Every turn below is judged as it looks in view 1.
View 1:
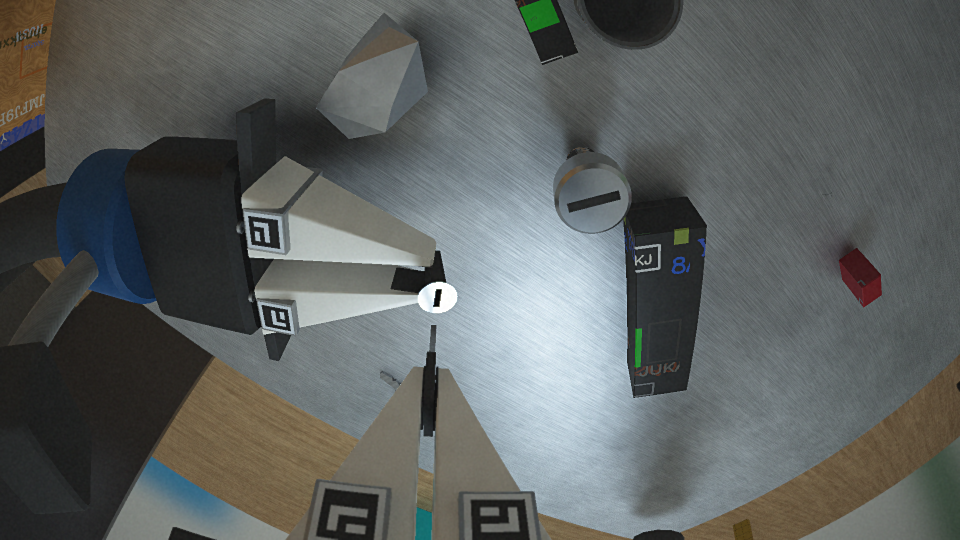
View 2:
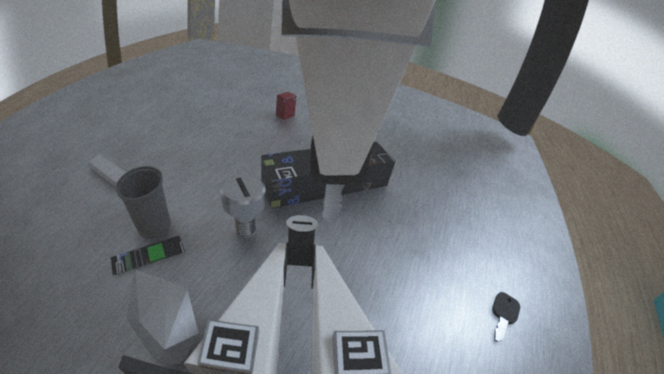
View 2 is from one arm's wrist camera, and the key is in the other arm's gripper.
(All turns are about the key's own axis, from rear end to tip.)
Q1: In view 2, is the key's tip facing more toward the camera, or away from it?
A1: away
